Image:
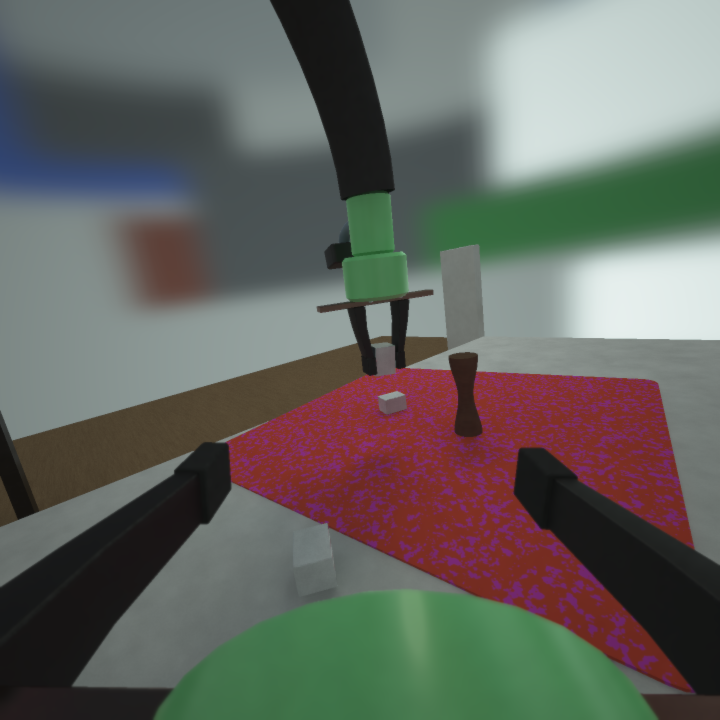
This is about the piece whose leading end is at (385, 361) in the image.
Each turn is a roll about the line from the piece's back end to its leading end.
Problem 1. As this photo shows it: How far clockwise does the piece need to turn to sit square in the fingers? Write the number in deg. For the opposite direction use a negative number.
-4
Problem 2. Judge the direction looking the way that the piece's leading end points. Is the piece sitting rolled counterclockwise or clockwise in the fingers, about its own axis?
Counterclockwise
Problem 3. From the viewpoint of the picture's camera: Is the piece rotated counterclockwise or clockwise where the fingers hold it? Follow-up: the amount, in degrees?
4° clockwise
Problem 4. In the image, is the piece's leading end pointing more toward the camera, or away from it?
Toward
